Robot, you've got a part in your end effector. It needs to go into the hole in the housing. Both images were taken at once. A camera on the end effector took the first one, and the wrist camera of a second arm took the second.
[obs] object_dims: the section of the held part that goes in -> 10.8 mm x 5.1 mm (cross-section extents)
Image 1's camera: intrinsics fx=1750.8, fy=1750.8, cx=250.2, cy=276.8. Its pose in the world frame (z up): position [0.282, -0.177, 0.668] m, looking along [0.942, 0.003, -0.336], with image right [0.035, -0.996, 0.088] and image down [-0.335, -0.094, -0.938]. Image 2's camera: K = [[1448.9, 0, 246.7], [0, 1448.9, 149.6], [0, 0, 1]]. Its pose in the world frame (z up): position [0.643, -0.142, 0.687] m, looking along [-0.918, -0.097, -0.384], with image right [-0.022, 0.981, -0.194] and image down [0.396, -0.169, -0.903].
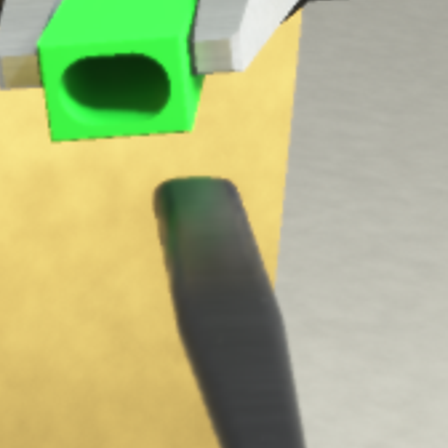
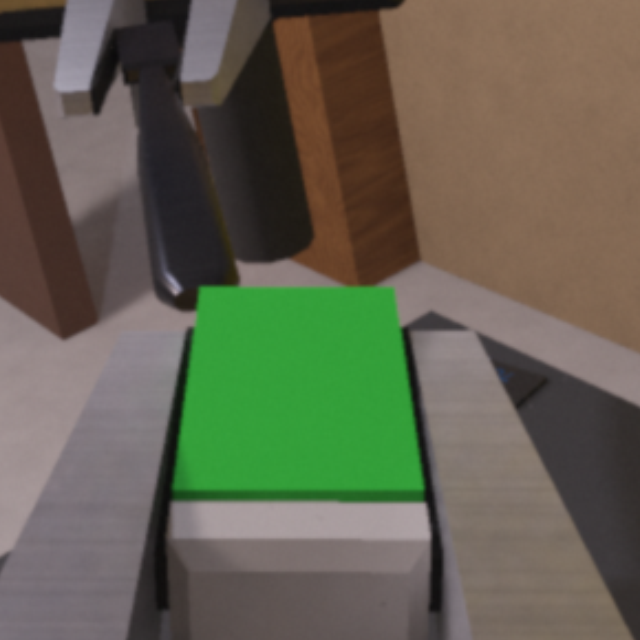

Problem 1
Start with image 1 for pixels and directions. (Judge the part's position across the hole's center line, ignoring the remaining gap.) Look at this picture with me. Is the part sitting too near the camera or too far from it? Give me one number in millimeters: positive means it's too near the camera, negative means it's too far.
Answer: -2 mm
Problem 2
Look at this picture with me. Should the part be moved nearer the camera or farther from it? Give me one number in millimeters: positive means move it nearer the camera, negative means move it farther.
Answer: +2 mm
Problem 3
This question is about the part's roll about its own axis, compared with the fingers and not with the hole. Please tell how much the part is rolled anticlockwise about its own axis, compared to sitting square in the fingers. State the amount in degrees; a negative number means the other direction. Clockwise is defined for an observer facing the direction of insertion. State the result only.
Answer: -0.9
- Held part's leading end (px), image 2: (200, 299)
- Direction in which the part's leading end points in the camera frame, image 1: [-0.12, -0.36, 0.93]
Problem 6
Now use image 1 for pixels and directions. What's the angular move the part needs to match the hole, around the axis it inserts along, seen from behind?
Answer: 5.6 degrees counterclockwise
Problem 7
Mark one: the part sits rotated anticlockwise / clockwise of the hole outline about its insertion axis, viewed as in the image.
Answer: clockwise
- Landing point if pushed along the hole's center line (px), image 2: (186, 403)
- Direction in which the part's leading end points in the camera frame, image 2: [0.12, 0.35, -0.93]
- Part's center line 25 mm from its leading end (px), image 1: (212, 258)
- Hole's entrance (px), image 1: (114, 89)
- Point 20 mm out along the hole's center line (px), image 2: (296, 262)
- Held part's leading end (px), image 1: (193, 188)
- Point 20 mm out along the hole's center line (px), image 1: (97, 132)
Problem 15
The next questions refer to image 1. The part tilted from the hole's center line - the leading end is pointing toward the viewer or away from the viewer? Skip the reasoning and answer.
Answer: Away
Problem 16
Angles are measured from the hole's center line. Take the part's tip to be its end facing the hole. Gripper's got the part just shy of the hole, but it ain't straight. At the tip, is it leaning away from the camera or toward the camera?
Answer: Away
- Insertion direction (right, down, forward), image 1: [0.04, -0.37, 0.93]
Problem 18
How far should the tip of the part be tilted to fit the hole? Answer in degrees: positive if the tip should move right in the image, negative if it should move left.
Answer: +8.2°
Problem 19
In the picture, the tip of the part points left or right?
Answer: left
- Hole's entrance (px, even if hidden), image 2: (297, 345)
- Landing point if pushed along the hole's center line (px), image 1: (205, 130)
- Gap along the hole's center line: 24 mm
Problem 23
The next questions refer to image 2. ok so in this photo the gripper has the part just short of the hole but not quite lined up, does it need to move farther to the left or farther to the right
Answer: farther to the right
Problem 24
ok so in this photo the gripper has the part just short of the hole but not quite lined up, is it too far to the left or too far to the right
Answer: too far to the left
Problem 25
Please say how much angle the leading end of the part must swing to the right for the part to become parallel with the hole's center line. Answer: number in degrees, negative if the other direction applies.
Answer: -8.8
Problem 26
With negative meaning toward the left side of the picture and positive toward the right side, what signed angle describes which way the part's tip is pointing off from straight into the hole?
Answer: +8.8°
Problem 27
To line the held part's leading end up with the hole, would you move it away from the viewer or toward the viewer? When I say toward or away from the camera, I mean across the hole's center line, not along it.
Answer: Toward
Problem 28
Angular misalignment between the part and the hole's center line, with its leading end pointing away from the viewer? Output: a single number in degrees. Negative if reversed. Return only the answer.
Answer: -0.8
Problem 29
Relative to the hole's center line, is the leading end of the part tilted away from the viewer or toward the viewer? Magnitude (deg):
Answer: 0.8° toward
